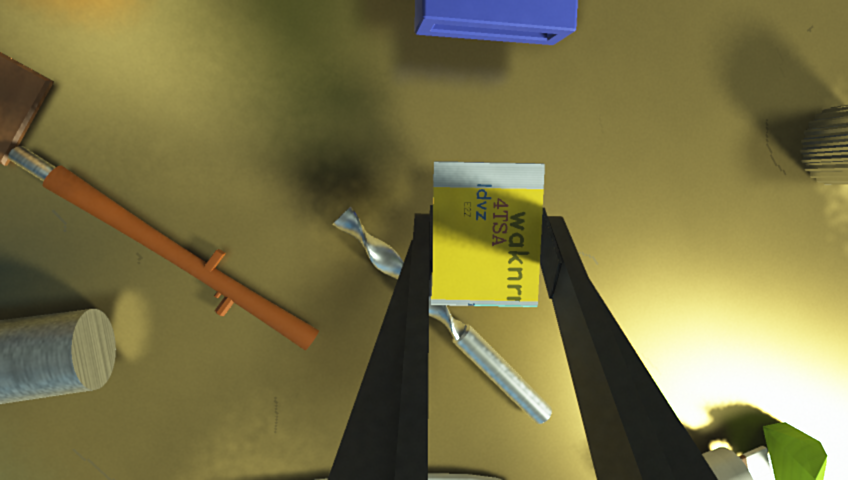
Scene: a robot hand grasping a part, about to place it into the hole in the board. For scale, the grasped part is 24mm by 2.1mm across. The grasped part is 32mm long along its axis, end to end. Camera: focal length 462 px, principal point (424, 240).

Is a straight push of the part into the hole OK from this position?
No. Twist the part 10° clockwise, as seen from its tail end. Then guide it straight in.
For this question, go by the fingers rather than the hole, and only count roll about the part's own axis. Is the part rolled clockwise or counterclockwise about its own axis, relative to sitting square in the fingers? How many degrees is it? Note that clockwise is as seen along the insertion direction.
0°
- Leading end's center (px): (488, 162)
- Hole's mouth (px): (493, 32)
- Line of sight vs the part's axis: 87°
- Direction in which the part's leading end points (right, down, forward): [0.02, -0.99, -0.12]
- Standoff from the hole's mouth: 27.3 mm
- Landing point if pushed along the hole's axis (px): (493, 32)
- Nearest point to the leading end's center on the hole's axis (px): (489, 162)
